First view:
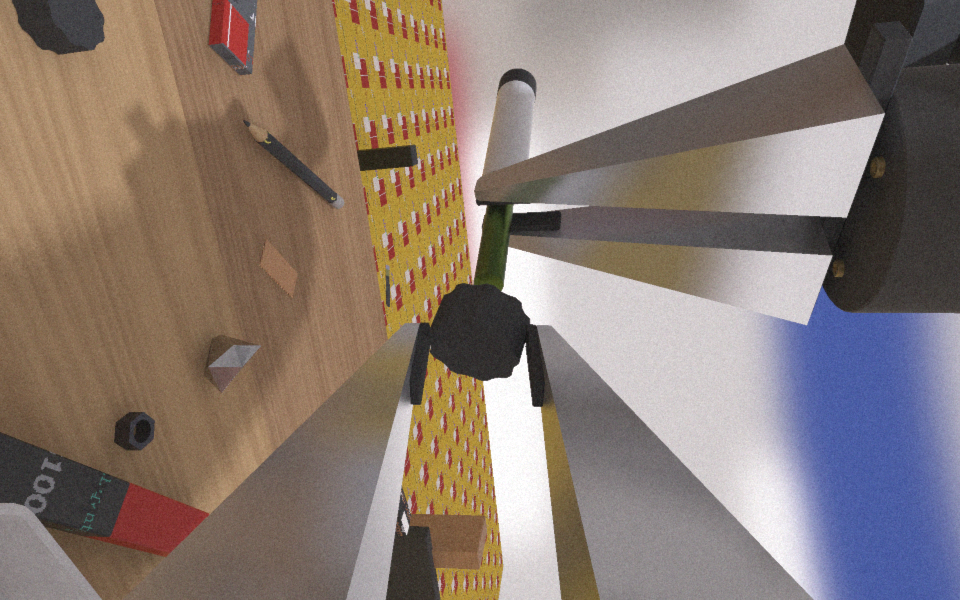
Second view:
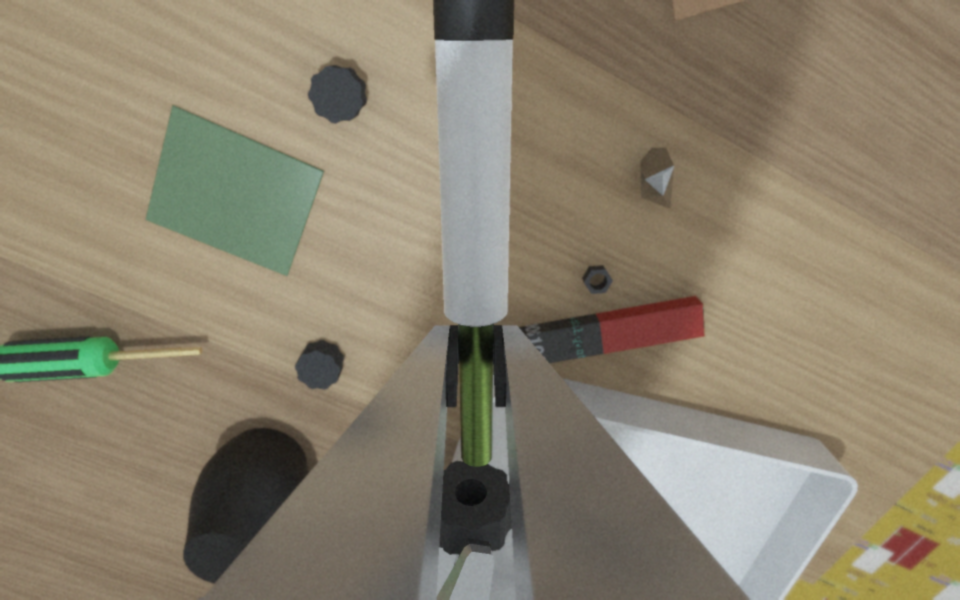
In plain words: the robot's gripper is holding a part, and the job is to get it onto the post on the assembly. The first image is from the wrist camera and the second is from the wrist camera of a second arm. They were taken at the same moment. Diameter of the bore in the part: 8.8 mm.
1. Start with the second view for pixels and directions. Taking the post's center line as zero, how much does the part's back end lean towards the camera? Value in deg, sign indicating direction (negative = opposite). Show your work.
Leading end at (470, 492)
10 mm back along its center line: (471, 514)
If it were straight, that would be at (471, 519)
The difference has a component of 4.3 px farther from the camera
At about 2.71 px/mm, that's 4.3 / 2.71 = 1.6 mm
Its back end leans asin(1.6 / 10) = 9° that way, so its leading end points closer to the camera
Answer: -9
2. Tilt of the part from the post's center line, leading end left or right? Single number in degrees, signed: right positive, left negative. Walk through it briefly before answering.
Leading end at (470, 492)
10 mm back along its center line: (471, 514)
If it were straight, that would be at (471, 519)
The difference has a component of 0.1 px right
At about 3.53 px/mm, that's 0.1 / 3.53 = 0.0 mm
Its back end leans asin(0.0 / 10) = 0° that way
Answer: 0
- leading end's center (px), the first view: (485, 313)
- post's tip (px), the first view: (488, 284)
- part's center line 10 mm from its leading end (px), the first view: (475, 343)
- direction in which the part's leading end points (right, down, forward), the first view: [0.27, -0.74, 0.62]
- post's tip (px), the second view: (476, 455)
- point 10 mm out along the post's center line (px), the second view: (476, 484)
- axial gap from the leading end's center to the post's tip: 12.0 mm
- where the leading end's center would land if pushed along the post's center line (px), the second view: (470, 457)
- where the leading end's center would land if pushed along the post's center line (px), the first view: (490, 280)
